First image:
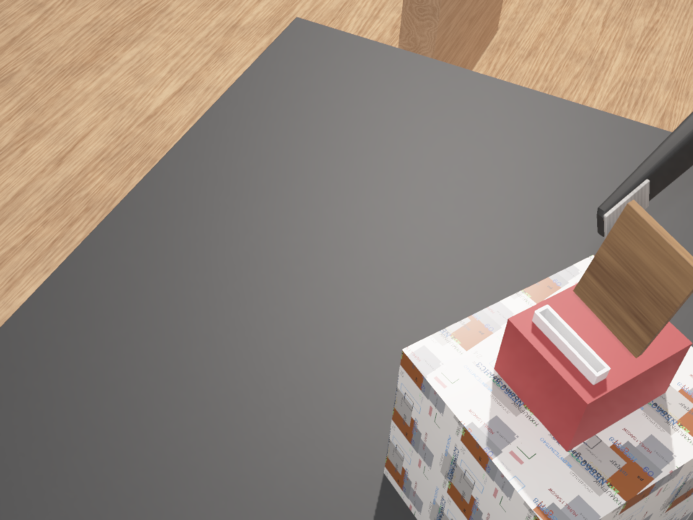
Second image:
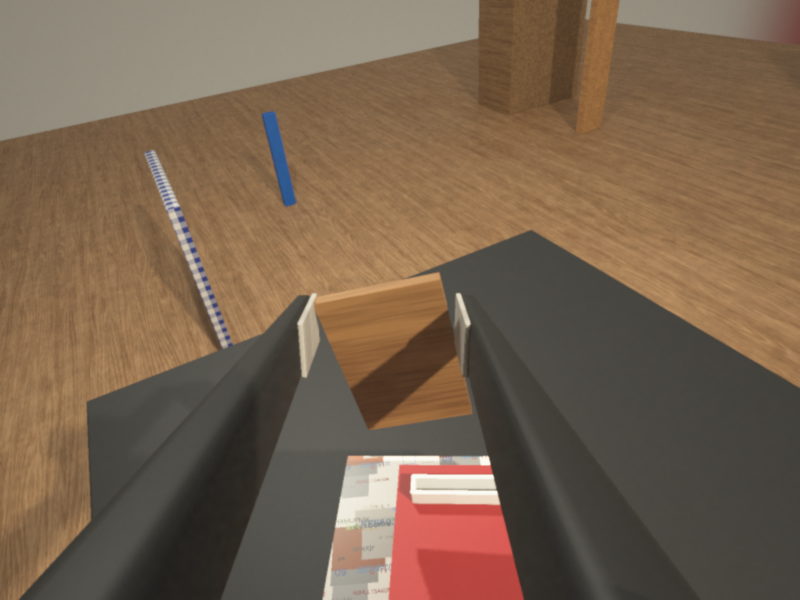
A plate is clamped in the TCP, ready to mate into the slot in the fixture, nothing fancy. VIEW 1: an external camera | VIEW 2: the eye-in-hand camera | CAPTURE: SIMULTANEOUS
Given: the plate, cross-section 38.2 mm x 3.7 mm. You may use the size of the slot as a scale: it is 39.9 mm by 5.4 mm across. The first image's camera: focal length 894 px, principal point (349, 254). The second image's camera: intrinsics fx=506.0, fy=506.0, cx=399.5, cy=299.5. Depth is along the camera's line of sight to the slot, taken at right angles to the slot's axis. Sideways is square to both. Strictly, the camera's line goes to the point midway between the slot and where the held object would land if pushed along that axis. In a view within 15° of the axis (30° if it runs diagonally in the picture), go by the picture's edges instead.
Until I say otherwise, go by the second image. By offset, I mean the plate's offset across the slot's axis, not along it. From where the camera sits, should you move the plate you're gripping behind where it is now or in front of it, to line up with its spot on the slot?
In front
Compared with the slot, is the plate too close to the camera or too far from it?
Too far
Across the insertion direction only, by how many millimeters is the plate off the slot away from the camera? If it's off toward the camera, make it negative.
+5.9 mm
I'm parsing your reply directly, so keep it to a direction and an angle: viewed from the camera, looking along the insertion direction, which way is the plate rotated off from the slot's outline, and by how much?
counterclockwise 4°
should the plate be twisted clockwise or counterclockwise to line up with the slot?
clockwise
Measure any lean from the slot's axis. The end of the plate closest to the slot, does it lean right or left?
It leans right.
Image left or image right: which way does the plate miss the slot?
Image left
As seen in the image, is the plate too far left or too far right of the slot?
Too far left
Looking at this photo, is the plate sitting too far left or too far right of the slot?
It's sitting too far left.
